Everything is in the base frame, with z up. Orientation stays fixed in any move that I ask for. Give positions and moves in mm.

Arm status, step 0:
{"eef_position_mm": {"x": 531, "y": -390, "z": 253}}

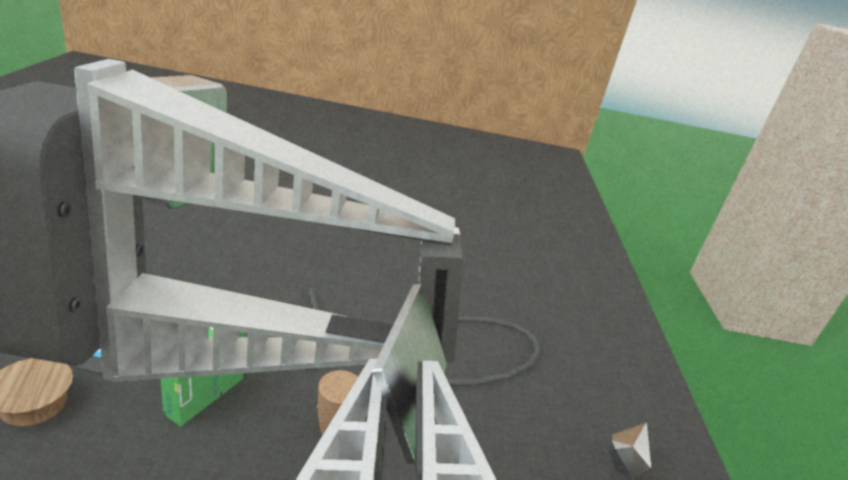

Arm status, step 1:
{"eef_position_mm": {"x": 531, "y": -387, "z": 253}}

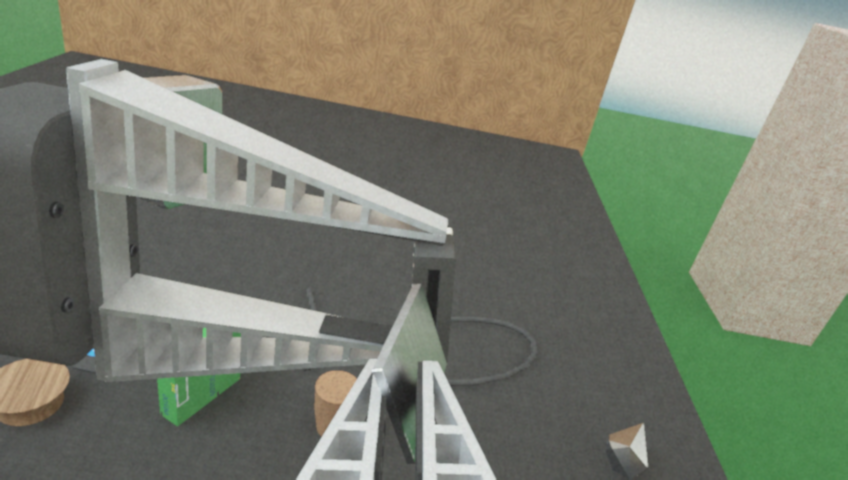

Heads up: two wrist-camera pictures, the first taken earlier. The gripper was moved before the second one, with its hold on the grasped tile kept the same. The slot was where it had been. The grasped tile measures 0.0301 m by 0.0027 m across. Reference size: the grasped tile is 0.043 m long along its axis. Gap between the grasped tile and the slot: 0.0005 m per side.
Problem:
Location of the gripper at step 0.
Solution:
{"x": 531, "y": -390, "z": 253}

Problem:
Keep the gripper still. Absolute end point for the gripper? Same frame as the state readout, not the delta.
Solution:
{"x": 531, "y": -387, "z": 253}
